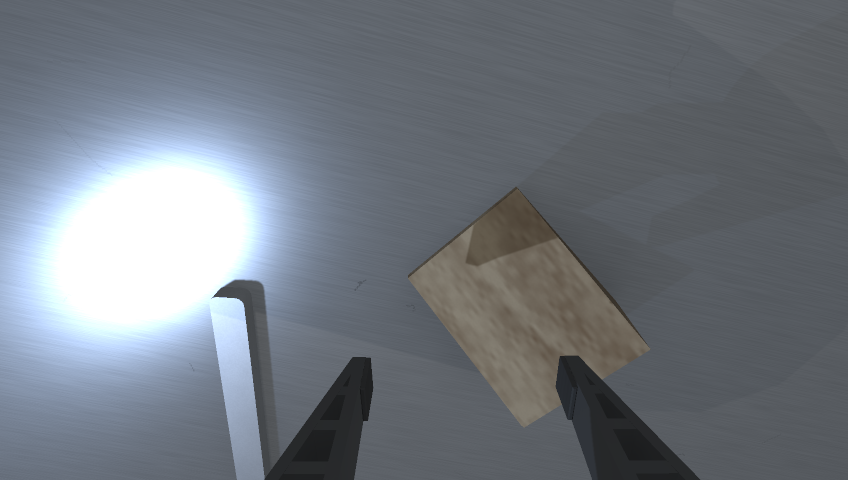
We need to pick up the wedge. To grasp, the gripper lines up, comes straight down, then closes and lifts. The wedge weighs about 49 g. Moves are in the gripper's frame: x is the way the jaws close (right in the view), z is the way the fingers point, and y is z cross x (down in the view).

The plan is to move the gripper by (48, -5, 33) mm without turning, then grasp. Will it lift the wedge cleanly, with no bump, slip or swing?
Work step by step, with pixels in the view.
Open fingertips: (504, 302) and (660, 301)
Their height above the table: 22 mm
Way in: clear.
The fingers overlap it by 9 mm from their tips.
They meet a corner or a slope.
That's too steep for friction to hold.
Answer: No.

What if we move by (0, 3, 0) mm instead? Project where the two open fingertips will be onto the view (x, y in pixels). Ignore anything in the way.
(372, 379) and (556, 378)

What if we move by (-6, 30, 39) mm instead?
(372, 365) and (511, 364)
